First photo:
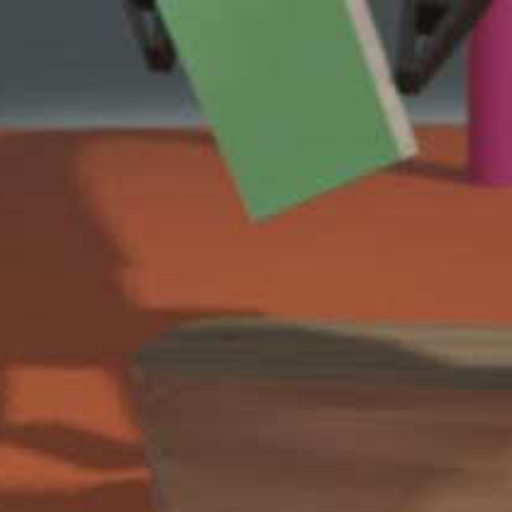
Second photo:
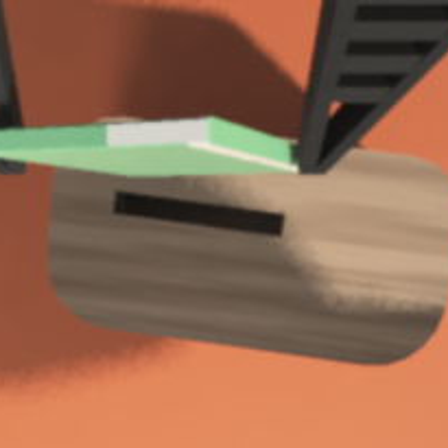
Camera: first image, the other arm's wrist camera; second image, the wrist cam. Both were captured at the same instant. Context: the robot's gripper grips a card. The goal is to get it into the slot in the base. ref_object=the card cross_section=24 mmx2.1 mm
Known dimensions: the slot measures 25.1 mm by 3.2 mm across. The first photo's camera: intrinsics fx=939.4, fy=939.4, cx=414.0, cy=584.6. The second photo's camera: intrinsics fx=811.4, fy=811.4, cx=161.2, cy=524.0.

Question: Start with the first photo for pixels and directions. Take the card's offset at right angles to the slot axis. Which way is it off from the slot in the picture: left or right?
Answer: Right
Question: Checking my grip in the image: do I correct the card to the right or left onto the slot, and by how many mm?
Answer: Left, 4.5 mm
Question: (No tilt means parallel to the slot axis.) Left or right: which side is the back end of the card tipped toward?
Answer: Left
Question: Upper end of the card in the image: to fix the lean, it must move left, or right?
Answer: right
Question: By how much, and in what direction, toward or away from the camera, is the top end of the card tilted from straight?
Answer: 5° away from the camera
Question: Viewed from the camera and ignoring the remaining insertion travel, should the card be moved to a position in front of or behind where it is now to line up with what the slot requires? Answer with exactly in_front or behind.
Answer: in_front
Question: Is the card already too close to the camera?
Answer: No
